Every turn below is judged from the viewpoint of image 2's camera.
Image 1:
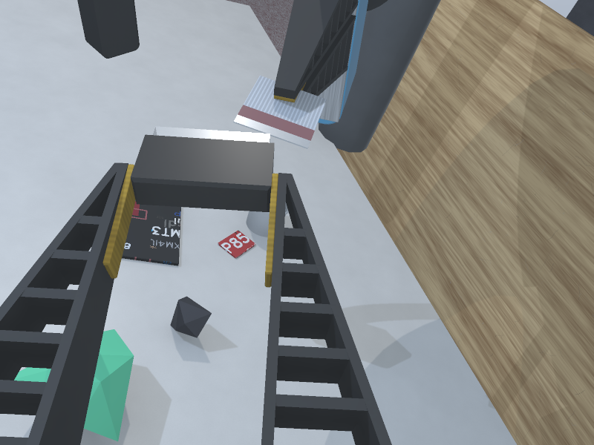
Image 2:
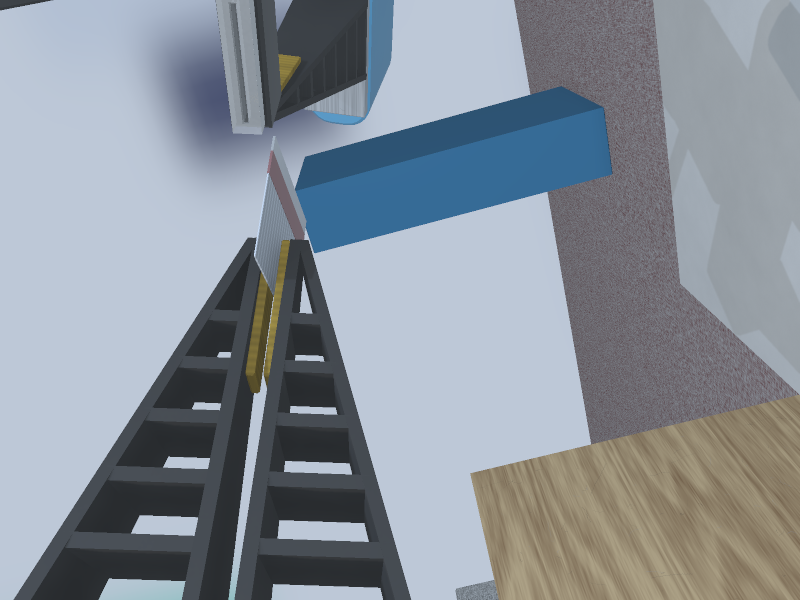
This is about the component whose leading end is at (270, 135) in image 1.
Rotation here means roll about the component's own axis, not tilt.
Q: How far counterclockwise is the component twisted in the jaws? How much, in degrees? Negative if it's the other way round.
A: 10
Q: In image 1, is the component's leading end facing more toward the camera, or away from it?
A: toward
